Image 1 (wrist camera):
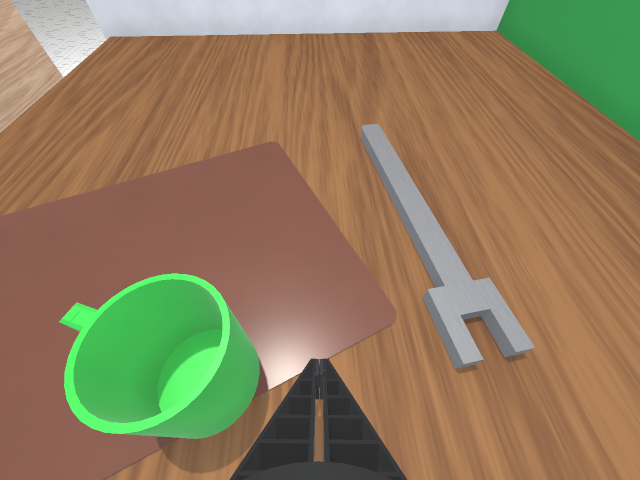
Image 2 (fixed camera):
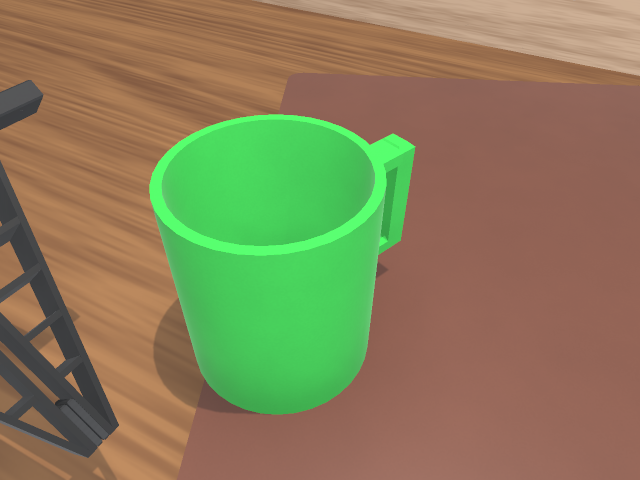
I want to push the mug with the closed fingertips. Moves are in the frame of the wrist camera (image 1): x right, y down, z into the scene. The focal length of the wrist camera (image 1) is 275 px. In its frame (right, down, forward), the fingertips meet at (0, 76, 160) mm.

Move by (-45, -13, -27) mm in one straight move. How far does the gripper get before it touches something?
About 44 mm

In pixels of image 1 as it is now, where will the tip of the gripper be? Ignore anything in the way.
(226, 369)

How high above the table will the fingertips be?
71 mm
